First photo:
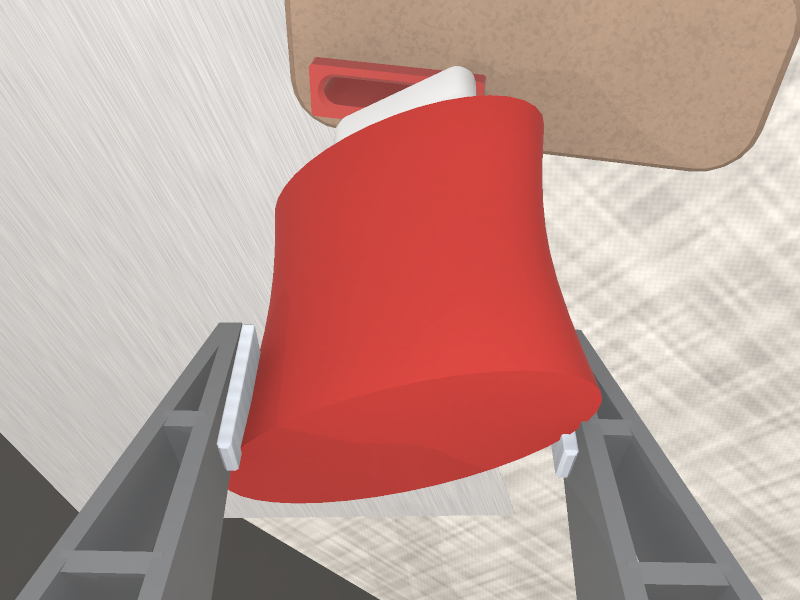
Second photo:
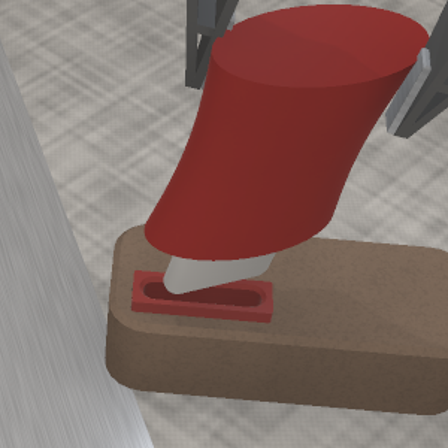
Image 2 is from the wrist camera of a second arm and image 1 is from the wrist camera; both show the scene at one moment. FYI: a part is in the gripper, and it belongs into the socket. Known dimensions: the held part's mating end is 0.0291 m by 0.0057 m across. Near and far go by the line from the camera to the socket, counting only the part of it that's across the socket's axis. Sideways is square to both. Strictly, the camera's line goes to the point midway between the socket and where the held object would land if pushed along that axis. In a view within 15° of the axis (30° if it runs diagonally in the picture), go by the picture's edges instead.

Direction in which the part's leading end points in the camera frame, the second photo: [-0.23, 0.56, 0.80]
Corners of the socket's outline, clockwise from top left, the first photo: x=323, y=77, x=468, y=93, x=466, y=121, x=324, y=105
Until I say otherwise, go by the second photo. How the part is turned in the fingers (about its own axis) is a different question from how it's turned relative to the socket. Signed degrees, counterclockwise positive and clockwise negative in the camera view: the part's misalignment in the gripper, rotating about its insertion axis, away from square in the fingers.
29°
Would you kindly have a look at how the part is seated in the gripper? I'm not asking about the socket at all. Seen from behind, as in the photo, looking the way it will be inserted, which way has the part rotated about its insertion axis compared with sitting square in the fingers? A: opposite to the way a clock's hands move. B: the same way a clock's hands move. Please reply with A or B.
A
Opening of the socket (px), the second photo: x=202, y=291
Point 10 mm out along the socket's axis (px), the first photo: x=384, y=123
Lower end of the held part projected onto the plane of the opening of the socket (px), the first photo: x=407, y=94
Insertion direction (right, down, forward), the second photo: [-0.06, 0.67, 0.74]
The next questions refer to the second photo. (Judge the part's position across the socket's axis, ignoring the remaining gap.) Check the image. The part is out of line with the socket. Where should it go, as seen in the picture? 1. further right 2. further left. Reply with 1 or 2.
2
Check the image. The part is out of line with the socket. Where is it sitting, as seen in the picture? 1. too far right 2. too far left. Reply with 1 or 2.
1
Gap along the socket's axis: 4 mm
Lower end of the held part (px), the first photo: x=403, y=103
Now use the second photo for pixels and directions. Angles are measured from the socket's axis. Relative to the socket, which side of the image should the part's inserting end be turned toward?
Right
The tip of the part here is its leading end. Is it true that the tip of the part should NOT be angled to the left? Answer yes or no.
yes
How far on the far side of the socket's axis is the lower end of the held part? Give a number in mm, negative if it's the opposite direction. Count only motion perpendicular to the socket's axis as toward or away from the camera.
2
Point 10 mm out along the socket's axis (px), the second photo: x=207, y=262
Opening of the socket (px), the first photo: x=394, y=99
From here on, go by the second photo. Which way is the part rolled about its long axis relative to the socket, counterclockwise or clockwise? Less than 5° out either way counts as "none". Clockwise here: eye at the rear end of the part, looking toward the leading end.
Counterclockwise
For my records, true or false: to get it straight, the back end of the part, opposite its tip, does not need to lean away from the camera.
False
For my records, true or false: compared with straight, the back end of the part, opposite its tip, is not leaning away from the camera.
True
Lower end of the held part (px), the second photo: x=215, y=276
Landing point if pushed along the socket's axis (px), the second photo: x=213, y=288
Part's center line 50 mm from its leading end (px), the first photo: x=398, y=297
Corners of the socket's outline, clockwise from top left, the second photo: x=145, y=278, x=261, y=288, x=261, y=305, x=143, y=295
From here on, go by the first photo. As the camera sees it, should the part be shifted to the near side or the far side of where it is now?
the far side
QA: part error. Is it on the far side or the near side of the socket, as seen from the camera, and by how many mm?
Near side, 2 mm
